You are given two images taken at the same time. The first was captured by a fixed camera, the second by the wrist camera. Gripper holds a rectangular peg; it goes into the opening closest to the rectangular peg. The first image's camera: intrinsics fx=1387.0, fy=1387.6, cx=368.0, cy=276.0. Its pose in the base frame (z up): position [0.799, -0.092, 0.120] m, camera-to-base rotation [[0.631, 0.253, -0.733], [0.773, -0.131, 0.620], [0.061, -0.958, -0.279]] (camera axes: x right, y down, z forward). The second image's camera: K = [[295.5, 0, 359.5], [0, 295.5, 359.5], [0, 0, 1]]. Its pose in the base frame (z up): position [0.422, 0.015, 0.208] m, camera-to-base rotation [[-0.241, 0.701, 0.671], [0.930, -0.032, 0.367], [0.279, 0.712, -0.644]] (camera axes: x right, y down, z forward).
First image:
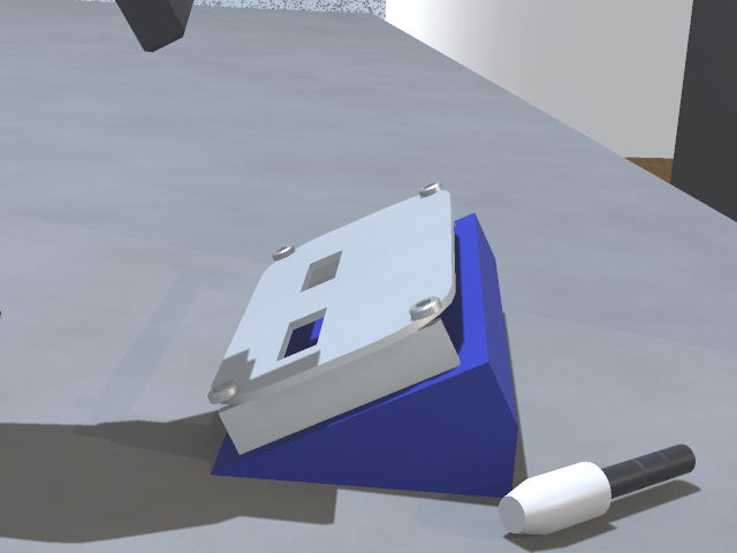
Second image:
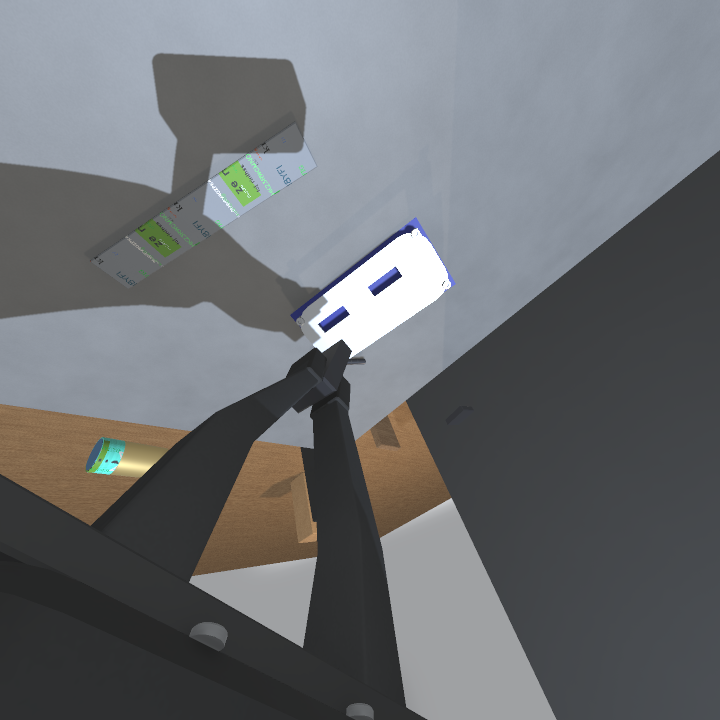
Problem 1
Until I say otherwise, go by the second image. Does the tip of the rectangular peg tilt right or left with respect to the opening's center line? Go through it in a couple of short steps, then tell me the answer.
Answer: Tip at (330, 355)
30 mm back along its center line: (317, 382)
If it were straight, that would be at (325, 378)
The difference has a component of 7.4 px left
At about 1.95 px/mm, that's 7.4 / 1.95 = 3.8 mm
Its back end leans asin(3.8 / 30) = 7° that way, so its tip points right
Answer: Right
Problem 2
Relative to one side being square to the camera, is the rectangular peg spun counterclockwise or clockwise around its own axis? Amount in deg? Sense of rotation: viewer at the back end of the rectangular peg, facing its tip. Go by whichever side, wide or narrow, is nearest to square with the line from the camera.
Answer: 26 degrees clockwise
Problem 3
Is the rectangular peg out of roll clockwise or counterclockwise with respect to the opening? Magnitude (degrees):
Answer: 2 degrees counterclockwise
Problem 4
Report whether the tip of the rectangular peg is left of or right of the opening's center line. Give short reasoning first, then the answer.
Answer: Tip at (330, 355), opening at (333, 319)
Gap along the axis ≈ 71.4 mm
Pushed straight in, it lands at (338, 320)
Its miss has a component of 4.9 px right
Scale that way ≈ 1.22 px/mm
Offset = 4.9 / 1.22 = 4.0 mm
Answer: Right
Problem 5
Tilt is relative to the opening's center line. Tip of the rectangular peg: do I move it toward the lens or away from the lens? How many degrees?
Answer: Away from the lens, 7°
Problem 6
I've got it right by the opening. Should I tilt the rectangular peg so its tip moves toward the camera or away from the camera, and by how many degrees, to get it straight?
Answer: Tip away from the camera, 7°
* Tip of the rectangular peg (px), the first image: (172, 29)
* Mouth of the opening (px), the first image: (302, 333)
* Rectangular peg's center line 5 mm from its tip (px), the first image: (161, 8)
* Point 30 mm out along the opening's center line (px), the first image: (243, 212)
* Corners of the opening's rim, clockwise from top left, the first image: (289, 322), (327, 307), (316, 344), (276, 361)
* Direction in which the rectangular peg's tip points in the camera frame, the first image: [0.44, 0.81, 0.39]
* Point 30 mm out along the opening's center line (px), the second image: (330, 331)
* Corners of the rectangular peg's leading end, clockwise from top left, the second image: (312, 360), (342, 340), (349, 349), (320, 368)
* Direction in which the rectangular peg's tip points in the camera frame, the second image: [0.15, -0.49, 0.86]
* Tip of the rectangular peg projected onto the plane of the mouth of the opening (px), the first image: (315, 324)
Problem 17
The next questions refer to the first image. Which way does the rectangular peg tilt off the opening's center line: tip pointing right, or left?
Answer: Right
